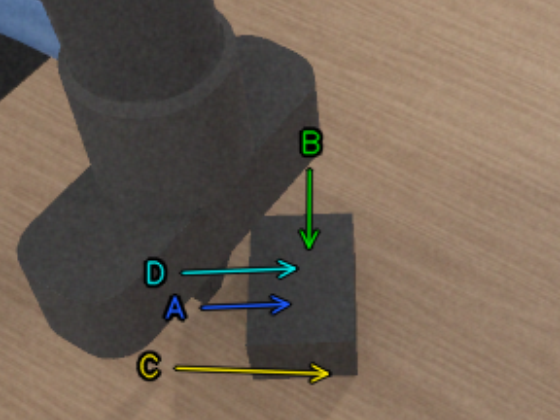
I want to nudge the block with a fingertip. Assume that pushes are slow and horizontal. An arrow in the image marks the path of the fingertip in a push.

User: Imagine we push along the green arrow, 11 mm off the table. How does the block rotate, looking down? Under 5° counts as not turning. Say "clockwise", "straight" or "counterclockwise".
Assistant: straight
